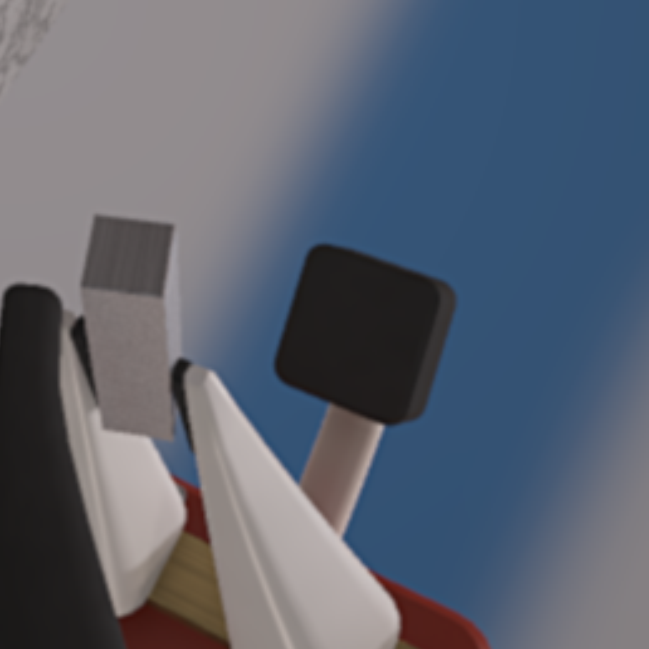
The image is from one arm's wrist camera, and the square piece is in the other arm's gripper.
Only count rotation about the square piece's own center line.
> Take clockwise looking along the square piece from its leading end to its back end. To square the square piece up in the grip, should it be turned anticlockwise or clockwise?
Clockwise

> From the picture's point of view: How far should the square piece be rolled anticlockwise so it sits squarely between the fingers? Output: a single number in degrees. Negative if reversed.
-19

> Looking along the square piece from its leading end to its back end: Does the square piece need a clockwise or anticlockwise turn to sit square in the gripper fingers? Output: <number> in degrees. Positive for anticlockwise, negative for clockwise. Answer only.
-19
